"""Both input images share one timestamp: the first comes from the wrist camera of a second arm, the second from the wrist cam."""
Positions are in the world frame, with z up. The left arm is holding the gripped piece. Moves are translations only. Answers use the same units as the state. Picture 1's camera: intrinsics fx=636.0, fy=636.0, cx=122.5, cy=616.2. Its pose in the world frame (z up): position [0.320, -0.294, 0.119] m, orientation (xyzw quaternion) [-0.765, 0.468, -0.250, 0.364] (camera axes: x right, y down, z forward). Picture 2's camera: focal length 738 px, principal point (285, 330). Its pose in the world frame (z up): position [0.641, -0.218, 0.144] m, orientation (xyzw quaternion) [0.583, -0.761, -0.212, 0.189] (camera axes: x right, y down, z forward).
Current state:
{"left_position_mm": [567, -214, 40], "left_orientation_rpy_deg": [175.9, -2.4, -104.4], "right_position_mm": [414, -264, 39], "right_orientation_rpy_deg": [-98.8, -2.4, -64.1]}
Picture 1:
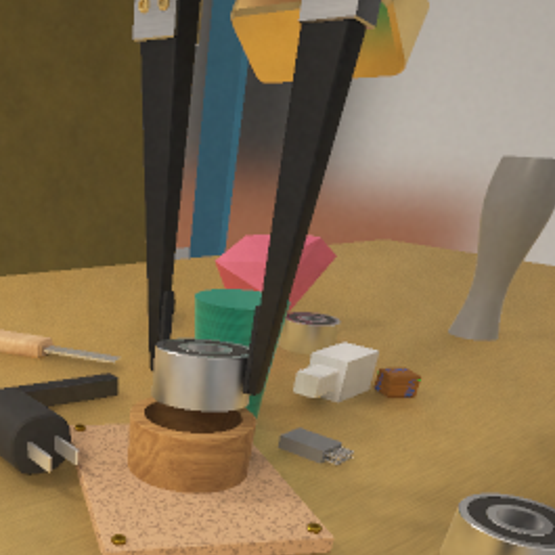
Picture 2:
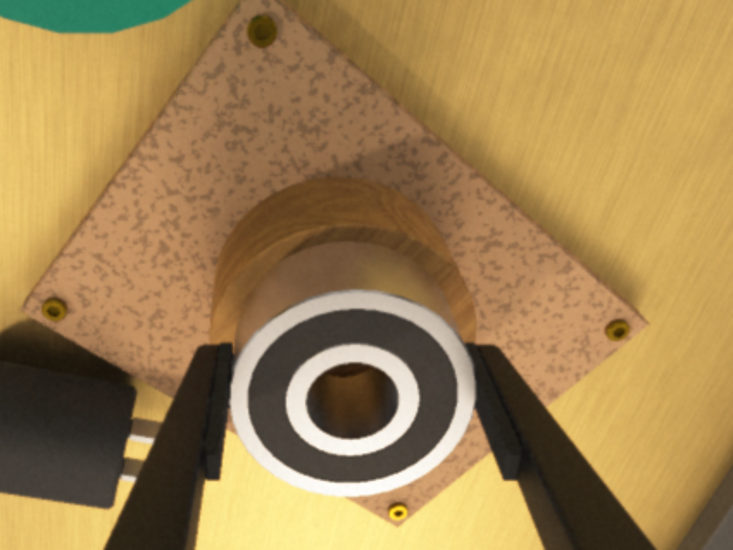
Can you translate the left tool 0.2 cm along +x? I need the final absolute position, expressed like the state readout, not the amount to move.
[569, -214, 40]
